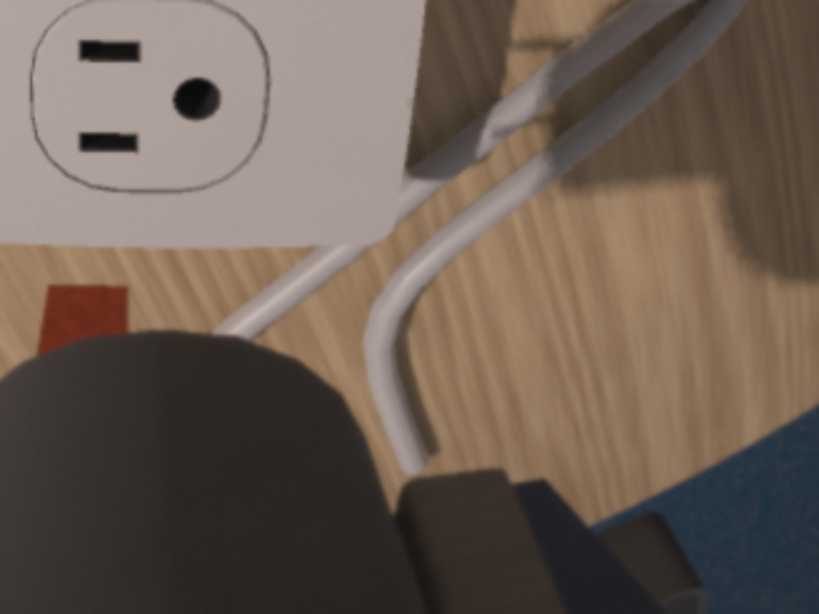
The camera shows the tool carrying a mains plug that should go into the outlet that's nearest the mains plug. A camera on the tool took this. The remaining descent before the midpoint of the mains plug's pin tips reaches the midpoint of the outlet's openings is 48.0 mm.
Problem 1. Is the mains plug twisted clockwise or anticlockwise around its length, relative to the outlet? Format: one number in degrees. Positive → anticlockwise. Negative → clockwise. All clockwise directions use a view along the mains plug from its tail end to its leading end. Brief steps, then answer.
Across its leading end, its midline runs from (52, 354) to (253, 353)
Matched to the outlet, that would run from (52, 353) to (253, 355)
So it's rolled about 1° anticlockwise
So: 1
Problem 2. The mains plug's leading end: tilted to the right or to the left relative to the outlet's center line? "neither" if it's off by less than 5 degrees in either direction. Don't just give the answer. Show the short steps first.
Leading end at (153, 355)
20 mm back along its center line: (158, 519)
If it were straight, that would be at (158, 541)
The difference has a component of 1.2 px to the right
At about 15.65 px/mm, that's 1.2 / 15.65 = 0.1 mm
Its tail end leans asin(0.1 / 20) = 0° that way
So: neither
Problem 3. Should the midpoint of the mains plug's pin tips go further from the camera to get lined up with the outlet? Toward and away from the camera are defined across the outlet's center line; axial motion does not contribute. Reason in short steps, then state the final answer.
Leading end at (153, 355), outlet at (150, 98)
Gap along the axis ≈ 48.0 mm
Pushed straight in, it lands at (146, 108)
Its miss has a component of 9.4 px further from the camera
Scale that way ≈ 7.13 px/mm
Offset = 9.4 / 7.13 = 1.3 mm
So: no
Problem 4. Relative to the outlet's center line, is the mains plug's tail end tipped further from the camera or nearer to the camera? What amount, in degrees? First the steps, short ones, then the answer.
If it were straight, the mains plug would be seen about 40° from end-on
It's seen about 34° from end-on
Its tail end leans 40 - 34 = 6° nearer to the camera, so its leading end points further from the camera
So: 6 degrees nearer
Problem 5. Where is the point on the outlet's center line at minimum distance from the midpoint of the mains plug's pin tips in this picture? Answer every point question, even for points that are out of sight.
(158, 343)
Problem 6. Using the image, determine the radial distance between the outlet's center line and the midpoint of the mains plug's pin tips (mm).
1.4
